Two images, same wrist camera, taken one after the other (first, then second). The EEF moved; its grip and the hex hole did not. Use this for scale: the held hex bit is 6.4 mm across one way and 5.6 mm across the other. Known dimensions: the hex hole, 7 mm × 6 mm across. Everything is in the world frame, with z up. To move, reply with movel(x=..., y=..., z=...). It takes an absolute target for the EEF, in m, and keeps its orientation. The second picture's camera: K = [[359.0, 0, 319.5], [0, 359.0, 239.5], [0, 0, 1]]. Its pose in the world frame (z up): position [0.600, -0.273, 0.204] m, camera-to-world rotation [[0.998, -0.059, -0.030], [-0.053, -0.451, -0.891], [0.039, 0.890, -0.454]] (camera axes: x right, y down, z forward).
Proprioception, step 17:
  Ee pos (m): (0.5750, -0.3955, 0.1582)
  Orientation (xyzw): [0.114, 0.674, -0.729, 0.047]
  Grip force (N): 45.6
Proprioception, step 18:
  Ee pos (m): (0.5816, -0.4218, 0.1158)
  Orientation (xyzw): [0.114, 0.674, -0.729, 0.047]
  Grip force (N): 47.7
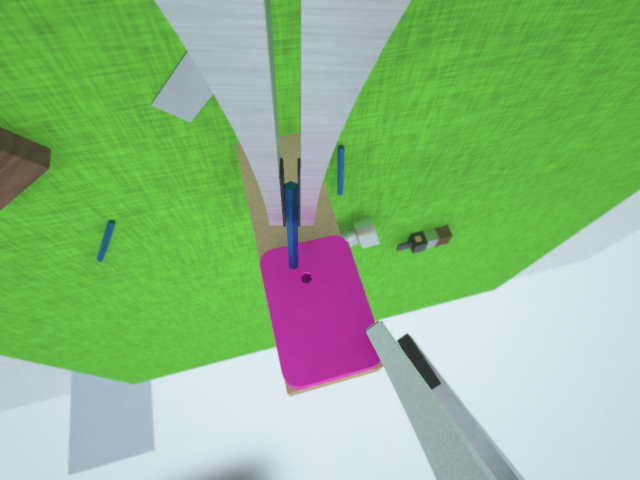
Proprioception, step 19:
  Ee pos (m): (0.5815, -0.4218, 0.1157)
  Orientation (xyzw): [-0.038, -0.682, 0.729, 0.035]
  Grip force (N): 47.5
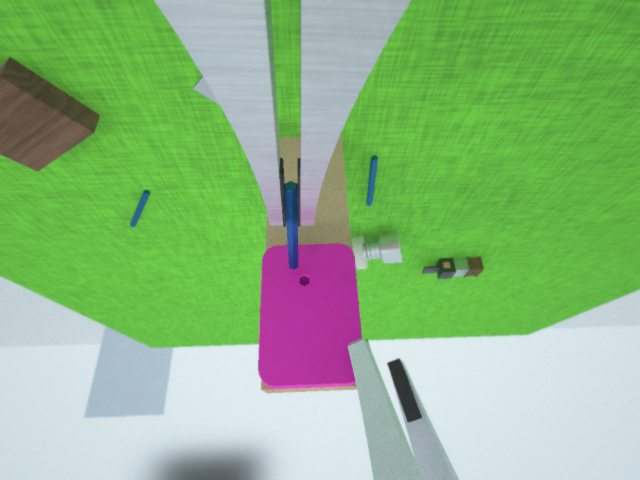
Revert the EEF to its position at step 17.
movel(x=0.5750, y=-0.3955, z=0.1582)
